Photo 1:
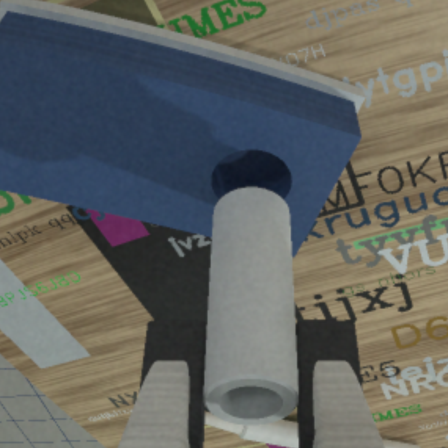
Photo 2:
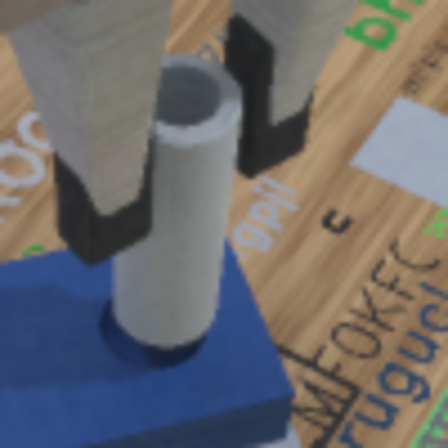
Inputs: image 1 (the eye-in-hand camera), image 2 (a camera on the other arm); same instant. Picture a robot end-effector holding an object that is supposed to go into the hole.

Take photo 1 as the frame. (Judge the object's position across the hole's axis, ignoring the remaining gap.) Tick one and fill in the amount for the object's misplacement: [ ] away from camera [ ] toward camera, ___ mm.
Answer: Away from camera, 2.6 mm
